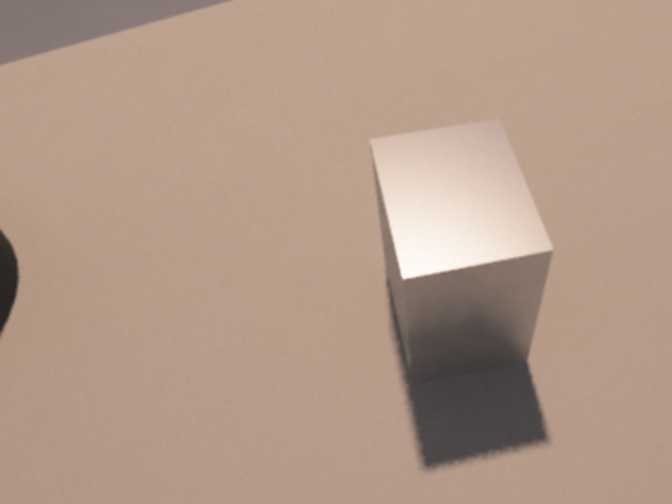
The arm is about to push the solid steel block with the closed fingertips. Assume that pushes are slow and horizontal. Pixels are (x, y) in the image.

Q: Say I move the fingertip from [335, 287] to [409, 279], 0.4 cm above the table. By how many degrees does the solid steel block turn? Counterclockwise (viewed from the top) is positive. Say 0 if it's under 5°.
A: -27

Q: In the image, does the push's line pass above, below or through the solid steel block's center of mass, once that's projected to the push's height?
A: Above it

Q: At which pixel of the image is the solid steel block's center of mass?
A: [454, 257]
